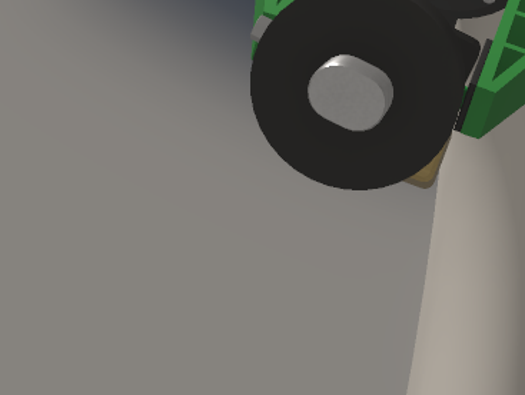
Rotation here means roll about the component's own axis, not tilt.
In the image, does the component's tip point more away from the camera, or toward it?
toward

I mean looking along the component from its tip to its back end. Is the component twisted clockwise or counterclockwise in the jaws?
clockwise

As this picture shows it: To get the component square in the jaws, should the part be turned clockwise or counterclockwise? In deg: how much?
7.4° counterclockwise

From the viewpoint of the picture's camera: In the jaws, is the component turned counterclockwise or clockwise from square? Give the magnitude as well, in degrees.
7.4° clockwise

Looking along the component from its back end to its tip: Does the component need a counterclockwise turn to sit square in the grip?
no
